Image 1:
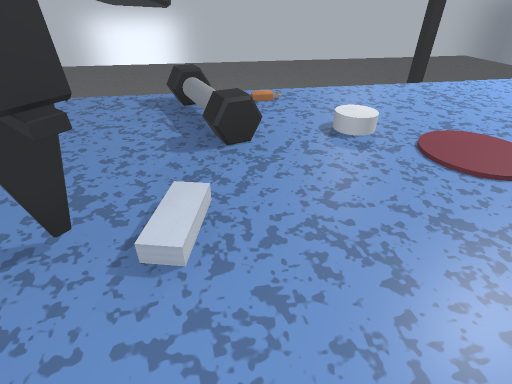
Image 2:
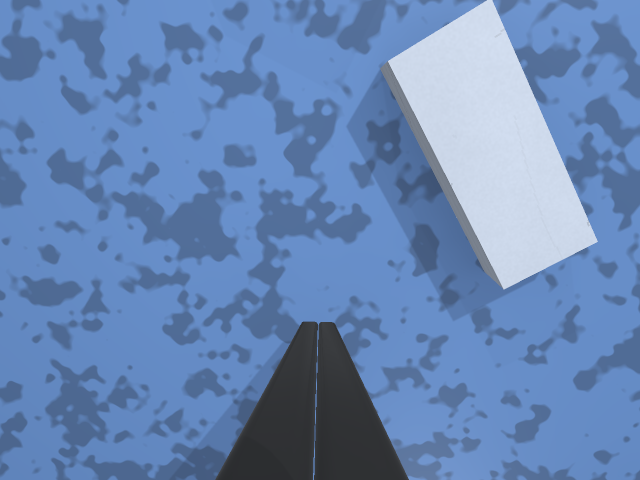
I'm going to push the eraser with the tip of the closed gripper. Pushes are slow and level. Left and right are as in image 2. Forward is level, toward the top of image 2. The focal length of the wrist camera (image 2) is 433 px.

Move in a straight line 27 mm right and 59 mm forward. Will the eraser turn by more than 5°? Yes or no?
Yes

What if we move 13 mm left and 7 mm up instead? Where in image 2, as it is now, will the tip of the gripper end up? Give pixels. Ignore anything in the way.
(263, 348)

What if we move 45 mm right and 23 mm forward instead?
(501, 251)
